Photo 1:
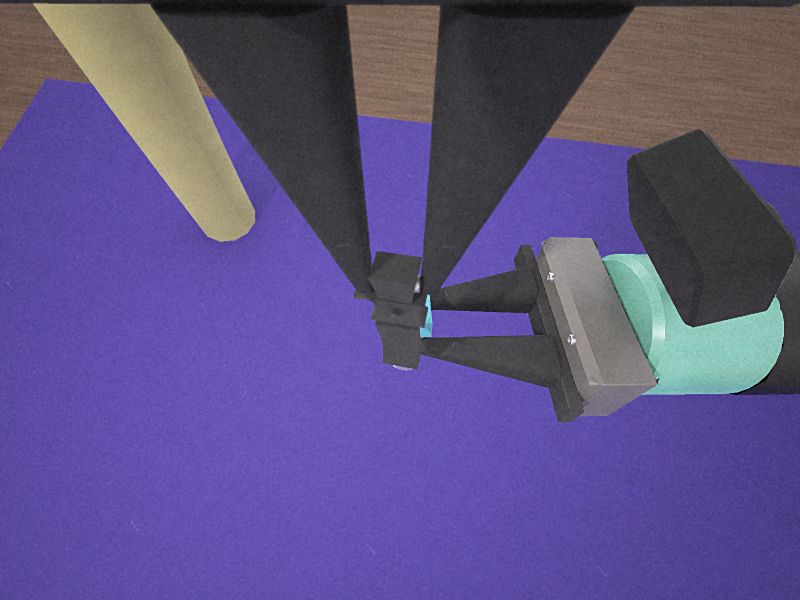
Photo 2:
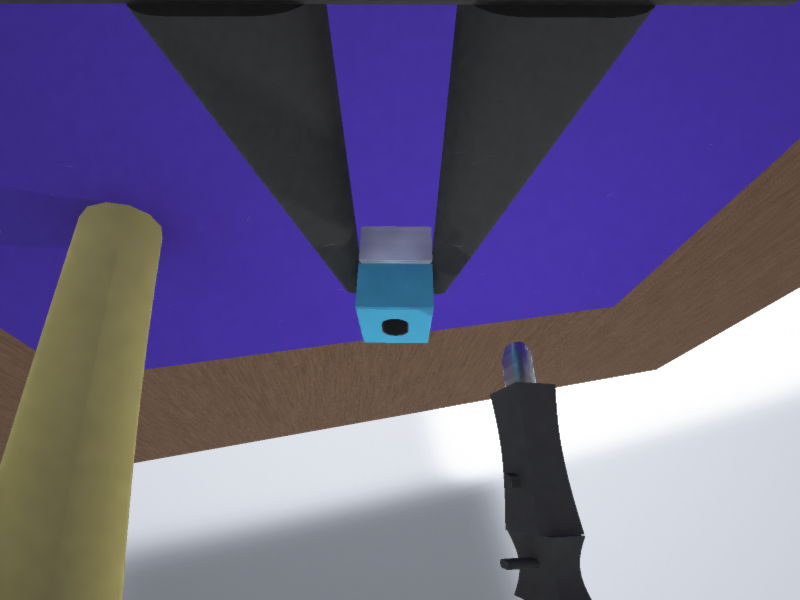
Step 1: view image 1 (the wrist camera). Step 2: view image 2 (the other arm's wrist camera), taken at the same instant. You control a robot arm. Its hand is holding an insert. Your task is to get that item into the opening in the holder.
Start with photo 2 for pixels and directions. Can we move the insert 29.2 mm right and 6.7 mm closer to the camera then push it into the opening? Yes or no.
No. That move goes the wrong way. Turn the insert 14° counterclockwise, as seen from its tail end. Move the insert 29.2 mm left and 6.7 mm closer to the camera. Then guide it straight in.
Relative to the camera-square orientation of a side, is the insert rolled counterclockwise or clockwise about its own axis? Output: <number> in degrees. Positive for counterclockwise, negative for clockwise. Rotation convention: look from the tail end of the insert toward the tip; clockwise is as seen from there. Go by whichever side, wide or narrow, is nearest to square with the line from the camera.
-32
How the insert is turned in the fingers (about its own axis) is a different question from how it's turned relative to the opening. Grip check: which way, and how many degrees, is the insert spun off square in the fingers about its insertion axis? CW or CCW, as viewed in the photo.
CW 11°
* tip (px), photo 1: (403, 366)
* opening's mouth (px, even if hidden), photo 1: (406, 307)
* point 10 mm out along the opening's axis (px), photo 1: (406, 294)
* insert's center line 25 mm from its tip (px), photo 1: (401, 336)
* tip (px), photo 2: (514, 345)
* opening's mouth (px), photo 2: (395, 327)
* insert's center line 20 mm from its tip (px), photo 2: (527, 429)
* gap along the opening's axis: 3.5 mm
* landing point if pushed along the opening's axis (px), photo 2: (512, 332)
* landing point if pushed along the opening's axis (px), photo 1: (403, 369)
